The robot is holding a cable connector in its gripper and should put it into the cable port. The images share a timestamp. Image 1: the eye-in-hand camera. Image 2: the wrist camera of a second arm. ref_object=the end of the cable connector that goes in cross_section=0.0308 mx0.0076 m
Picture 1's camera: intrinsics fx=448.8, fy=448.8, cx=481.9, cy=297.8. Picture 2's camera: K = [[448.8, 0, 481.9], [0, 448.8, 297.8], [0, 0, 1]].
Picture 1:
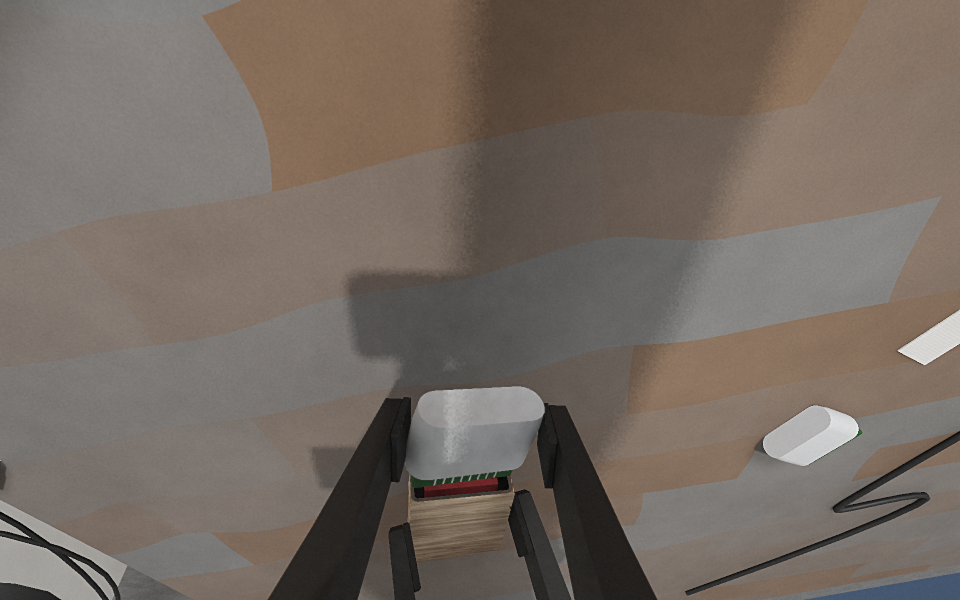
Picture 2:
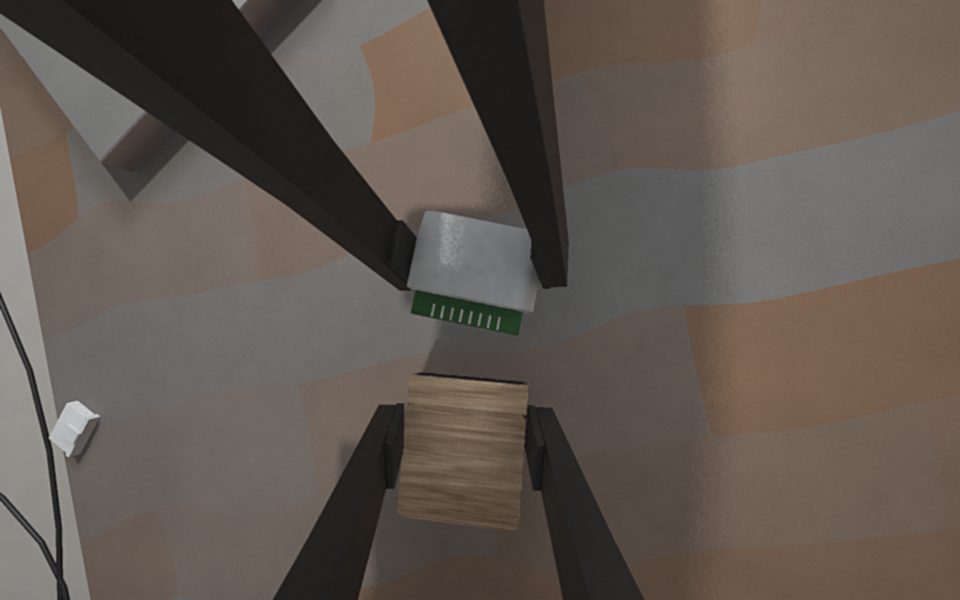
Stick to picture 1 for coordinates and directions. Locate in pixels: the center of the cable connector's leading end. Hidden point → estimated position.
(461, 470)

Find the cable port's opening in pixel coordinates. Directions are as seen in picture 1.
(461, 482)

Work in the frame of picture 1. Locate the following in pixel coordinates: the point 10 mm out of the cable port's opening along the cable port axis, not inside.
(464, 464)

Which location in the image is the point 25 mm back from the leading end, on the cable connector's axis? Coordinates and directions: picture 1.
(480, 415)

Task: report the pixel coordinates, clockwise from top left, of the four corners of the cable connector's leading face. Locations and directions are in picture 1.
(408, 465), (504, 454), (512, 475), (412, 488)

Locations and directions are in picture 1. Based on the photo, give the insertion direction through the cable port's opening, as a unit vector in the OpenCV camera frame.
[-0.11, 0.81, 0.57]

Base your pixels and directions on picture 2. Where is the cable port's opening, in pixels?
(470, 378)

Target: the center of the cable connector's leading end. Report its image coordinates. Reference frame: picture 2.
(464, 324)

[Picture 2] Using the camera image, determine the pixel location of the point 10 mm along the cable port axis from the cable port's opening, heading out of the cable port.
(473, 344)

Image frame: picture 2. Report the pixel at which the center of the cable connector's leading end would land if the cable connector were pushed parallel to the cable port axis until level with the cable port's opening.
(460, 379)

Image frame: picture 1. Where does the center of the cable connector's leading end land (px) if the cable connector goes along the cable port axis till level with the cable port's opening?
(457, 499)

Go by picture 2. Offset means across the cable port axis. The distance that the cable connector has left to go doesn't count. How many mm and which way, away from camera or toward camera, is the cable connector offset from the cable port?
5.3 mm toward the camera.

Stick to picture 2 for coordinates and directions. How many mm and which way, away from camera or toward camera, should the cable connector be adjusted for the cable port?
5.3 mm away from the camera.

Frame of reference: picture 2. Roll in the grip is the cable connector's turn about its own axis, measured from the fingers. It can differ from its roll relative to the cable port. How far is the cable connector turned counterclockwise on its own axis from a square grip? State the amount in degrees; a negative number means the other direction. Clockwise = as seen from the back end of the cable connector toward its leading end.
18

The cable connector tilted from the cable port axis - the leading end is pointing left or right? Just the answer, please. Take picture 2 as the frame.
Left

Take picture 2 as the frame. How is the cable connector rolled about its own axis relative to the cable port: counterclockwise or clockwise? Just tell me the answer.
Counterclockwise
